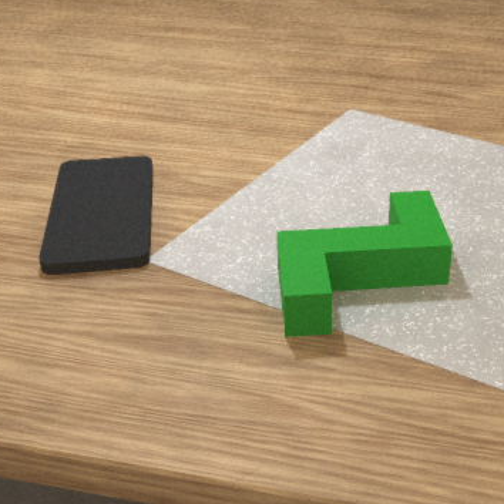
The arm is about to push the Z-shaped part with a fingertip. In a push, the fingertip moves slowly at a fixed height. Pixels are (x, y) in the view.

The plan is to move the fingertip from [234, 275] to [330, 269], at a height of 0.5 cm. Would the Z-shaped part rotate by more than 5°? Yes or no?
No
